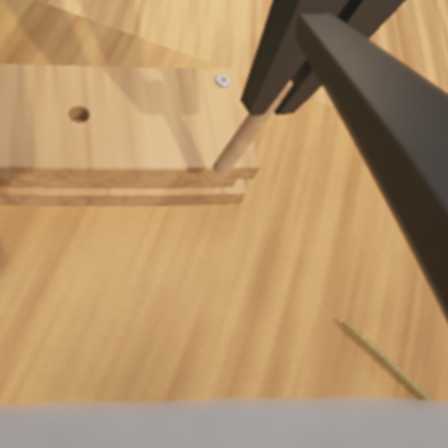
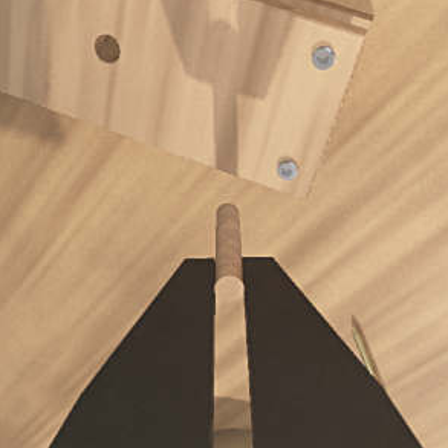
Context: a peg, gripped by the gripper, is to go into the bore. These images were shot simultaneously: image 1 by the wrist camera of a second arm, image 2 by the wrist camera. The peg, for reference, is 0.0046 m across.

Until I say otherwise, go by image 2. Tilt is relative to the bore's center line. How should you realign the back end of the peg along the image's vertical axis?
Tilt it down
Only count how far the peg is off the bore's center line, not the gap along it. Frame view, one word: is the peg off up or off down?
down
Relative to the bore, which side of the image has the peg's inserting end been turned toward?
Left
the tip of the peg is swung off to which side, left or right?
left
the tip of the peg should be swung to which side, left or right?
right
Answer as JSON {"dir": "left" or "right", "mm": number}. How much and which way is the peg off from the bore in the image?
{"dir": "right", "mm": 27}
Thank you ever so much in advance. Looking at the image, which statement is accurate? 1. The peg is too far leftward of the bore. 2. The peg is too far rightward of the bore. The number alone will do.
2
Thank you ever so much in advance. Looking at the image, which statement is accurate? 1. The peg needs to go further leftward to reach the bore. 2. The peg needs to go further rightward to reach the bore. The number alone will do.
1
